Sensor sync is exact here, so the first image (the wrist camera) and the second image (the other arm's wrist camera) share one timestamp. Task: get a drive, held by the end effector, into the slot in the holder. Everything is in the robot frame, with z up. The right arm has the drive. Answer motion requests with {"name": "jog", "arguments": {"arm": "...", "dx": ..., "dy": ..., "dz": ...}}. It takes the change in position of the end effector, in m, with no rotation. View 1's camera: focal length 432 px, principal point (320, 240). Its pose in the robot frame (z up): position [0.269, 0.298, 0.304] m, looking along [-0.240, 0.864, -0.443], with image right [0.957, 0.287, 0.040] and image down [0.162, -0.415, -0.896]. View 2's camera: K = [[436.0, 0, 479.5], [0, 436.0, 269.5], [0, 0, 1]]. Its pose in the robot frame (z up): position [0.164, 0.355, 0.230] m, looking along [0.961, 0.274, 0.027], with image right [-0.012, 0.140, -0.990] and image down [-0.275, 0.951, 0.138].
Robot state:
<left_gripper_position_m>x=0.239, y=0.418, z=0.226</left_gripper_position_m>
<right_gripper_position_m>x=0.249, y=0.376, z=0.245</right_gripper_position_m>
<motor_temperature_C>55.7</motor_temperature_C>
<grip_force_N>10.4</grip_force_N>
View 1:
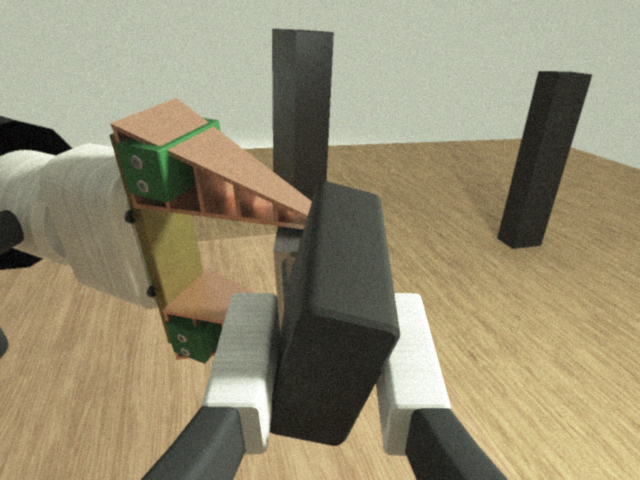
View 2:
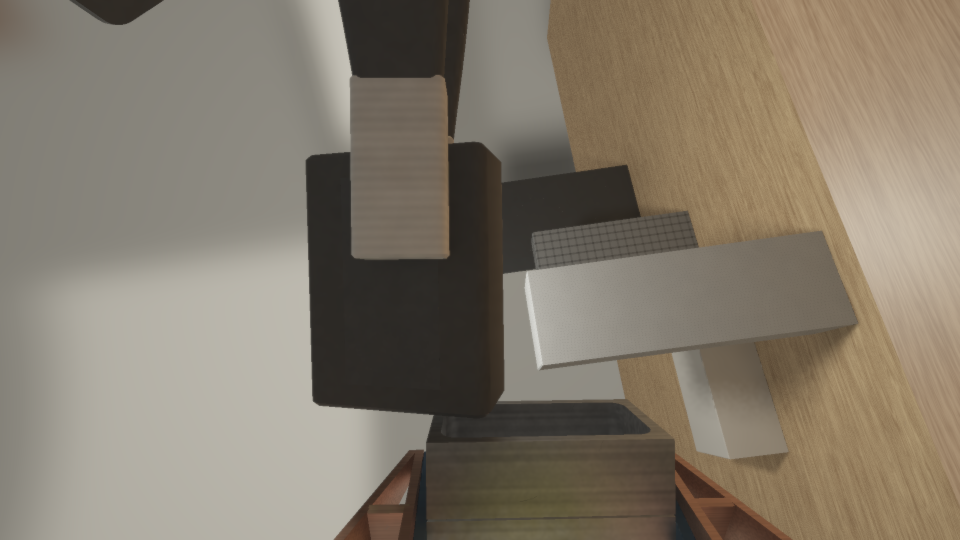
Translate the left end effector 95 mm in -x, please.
{"name": "jog", "arguments": {"arm": "left", "dx": -0.095, "dy": 0.000, "dz": 0.000}}
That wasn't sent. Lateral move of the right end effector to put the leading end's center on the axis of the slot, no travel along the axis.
{"name": "jog", "arguments": {"arm": "right", "dx": -0.005, "dy": 0.002, "dz": -0.026}}
